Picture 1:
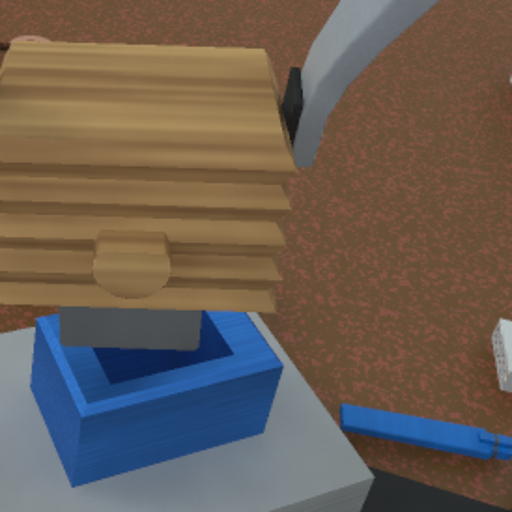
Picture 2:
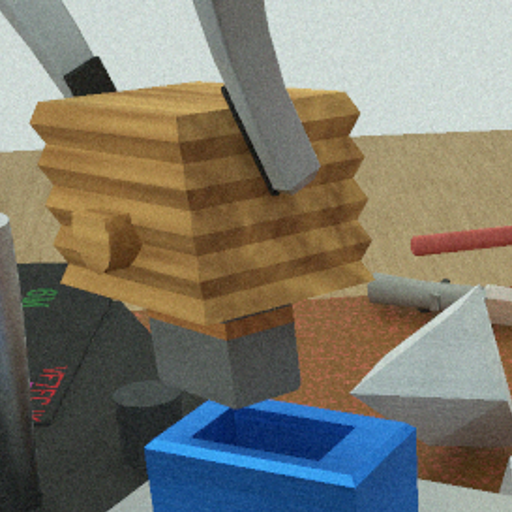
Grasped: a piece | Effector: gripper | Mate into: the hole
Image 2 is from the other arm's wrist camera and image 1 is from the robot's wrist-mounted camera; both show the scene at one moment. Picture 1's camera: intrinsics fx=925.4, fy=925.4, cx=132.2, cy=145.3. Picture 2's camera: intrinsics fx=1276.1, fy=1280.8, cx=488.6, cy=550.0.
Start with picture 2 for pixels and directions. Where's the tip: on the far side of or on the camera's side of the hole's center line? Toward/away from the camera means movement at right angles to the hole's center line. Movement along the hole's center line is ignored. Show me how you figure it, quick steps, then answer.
Picture 2: tip at (229, 386), hole at (274, 432)
Picture 1: tip at (129, 322), hole at (157, 341)
Let g be the gap along the axis, d the offset away from picture 2's camera, and s the offset to the right in picture 2
s ≈ -8.9 mm
In picture 2 it looks 10.8 mm out along the axis: 0.91 g + 0.42 d + 0.01 s = 10.8
In picture 1 it looks -7.1 mm across the axis (right is positive): -0.9 d + 0.43 s = -7.1
Solving: g = 10.3 mm, d = 3.6 mm
So: far side

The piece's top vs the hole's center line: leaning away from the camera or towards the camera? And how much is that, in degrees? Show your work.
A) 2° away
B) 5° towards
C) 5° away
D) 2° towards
Tip at (229, 386)
50 mm back along its center line: (196, 155)
If it were straight, that would be at (205, 159)
The difference has a component of 5.6 px away from the camera
At about 1.18 px/mm, that's 5.6 / 1.18 = 4.7 mm
Its top leans asin(4.7 / 50) = 5° that way, so its tip points towards the camera
So: C

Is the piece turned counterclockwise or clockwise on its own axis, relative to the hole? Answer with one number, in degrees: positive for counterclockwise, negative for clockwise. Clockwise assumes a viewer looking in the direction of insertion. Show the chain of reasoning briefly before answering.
Across its tip, its midline runs from (198, 396) to (259, 377)
Matched to the hole, that would run from (209, 398) to (248, 375)
So it's rolled about 24° clockwise
So: -24

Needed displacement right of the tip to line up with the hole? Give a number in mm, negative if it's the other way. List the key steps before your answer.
Tip at (229, 386), hole at (274, 432)
Gap along the axis ≈ 10.3 mm
Pushed straight in, it lands at (234, 428)
Its miss has a component of 39.5 px left
Scale that way ≈ 4.46 px/mm
Offset = 39.5 / 4.46 = 8.9 mm
So: 8.9

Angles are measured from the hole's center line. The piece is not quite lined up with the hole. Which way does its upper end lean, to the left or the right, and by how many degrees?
To the left, 2°

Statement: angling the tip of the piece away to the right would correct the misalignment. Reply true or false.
false
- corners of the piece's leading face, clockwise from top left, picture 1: (69, 296), (192, 300), (194, 350), (63, 346)
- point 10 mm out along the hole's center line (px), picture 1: (163, 311)
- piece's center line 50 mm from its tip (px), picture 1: (135, 138)
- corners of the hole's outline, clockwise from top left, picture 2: (189, 437), (233, 405), (356, 426), (318, 461)
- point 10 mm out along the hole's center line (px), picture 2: (270, 391)
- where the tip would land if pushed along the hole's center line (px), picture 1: (124, 354)
